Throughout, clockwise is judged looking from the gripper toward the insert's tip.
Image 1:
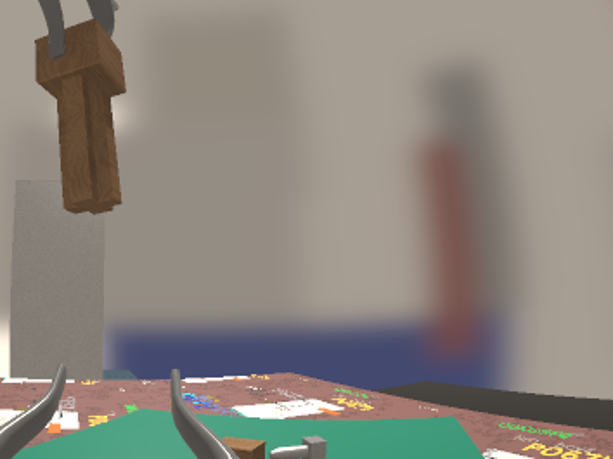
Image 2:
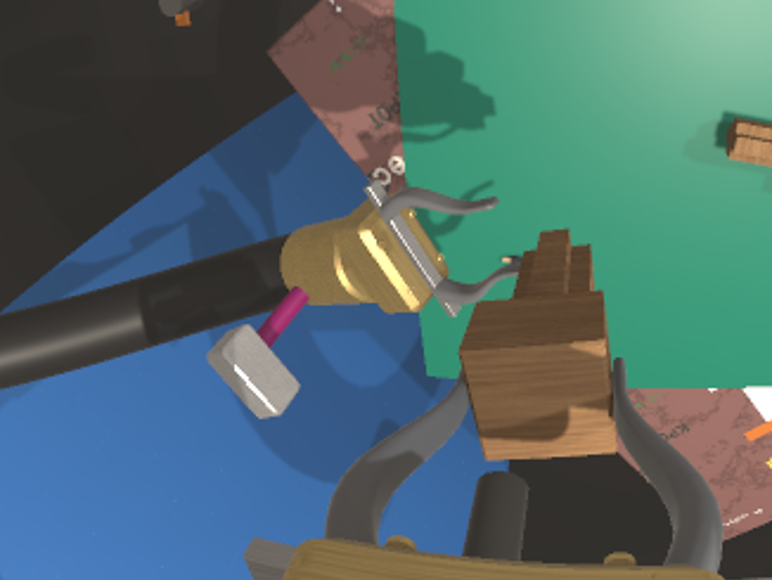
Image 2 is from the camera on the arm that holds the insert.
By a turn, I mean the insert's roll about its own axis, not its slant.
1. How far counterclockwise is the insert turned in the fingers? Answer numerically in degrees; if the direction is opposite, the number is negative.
8

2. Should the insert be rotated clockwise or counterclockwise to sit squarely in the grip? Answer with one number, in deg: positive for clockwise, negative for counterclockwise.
8
